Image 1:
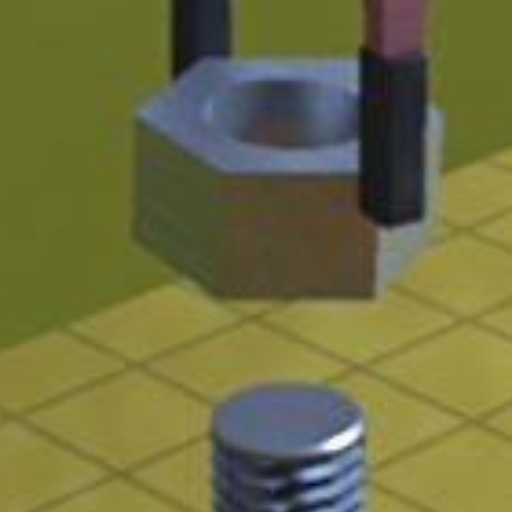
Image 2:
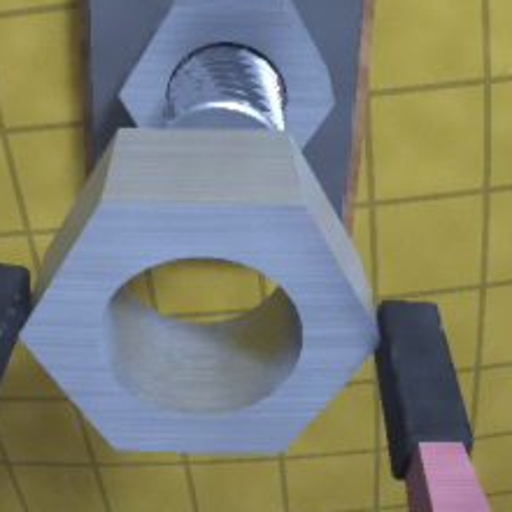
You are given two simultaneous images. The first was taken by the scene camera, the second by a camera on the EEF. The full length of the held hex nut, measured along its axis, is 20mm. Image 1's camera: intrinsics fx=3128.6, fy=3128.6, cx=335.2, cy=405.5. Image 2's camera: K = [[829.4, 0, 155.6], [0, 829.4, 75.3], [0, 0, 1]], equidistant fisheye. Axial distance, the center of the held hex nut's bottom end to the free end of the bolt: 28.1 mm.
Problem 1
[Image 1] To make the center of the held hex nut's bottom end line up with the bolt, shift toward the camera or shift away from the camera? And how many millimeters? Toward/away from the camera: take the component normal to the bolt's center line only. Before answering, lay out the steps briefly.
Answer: Image 1: leading end at (284, 240), bolt at (287, 414)
Image 2: leading end at (202, 252), bolt at (220, 165)
Let g be the gap along the axis, d the offset away from image 1's camera, and s the offset to the right in image 1
s ≈ -0.4 mm
In image 1 it looks 25.4 mm out along the axis: 0.88 g + 0.47 d = 25.4
In image 2 it looks -1.3 mm across the axis (right is positive): -0.86 d + 0.52 s = -1.3
Solving: g = 28.2 mm, d = 1.3 mm
=> 1.3 mm toward
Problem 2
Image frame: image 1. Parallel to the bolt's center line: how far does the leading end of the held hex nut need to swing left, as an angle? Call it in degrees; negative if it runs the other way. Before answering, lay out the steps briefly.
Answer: Leading end at (284, 240)
20 mm back along its center line: (289, 115)
If it were straight, that would be at (283, 113)
The difference has a component of 6.3 px right
At about 6.99 px/mm, that's 6.3 / 6.99 = 0.9 mm
Its back end leans asin(0.9 / 20) = 3° that way, so its leading end points left
=> -3
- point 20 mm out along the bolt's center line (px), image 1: (287, 294)
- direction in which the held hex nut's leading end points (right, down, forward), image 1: [-0.05, 0.87, 0.50]
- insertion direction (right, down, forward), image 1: [0.00, 0.88, 0.47]
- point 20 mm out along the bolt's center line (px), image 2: (214, 226)
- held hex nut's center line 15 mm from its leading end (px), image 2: (200, 315)
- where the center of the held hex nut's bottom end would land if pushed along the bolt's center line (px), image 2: (212, 163)
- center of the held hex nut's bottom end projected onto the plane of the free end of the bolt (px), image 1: (284, 410)
